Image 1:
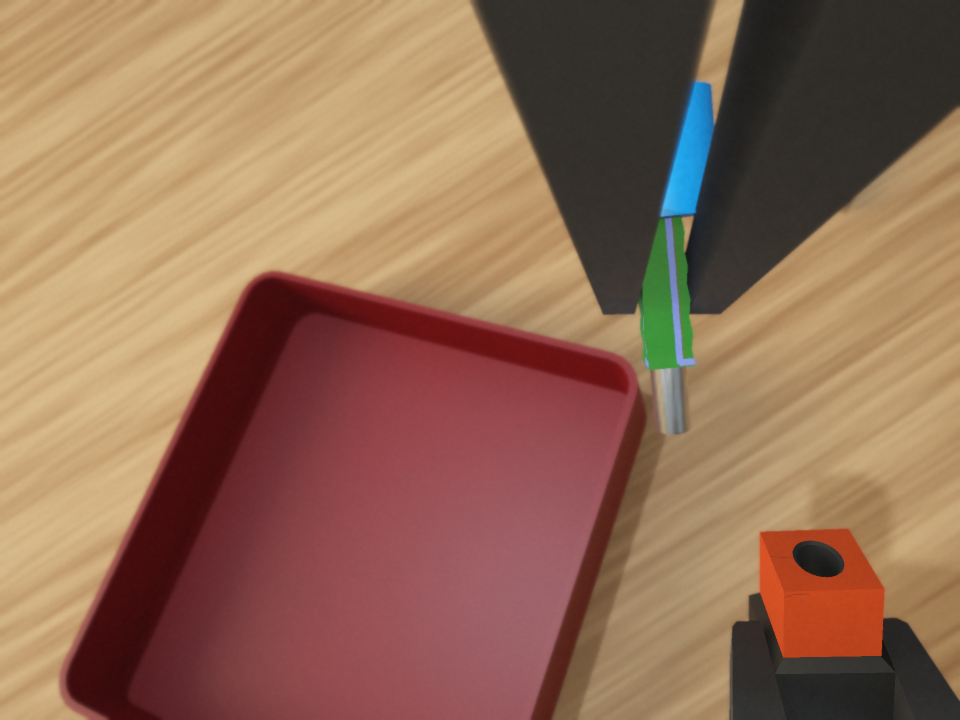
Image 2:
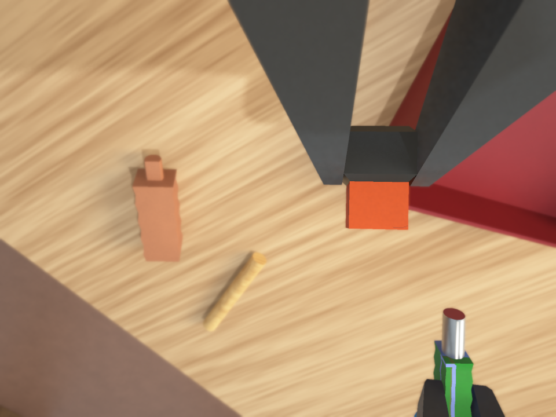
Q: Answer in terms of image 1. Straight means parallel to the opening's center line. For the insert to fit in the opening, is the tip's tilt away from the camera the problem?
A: No
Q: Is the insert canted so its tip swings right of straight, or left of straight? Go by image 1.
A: Right
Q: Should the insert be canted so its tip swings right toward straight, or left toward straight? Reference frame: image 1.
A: Left
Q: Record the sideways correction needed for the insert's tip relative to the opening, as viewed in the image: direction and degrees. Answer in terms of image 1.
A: Left, 4°
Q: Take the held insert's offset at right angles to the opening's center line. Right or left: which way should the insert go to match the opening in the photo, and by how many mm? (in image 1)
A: Right, 20 mm
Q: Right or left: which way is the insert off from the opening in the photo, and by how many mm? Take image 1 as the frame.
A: Left, 20 mm
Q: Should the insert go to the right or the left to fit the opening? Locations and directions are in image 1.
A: It should go to the right.
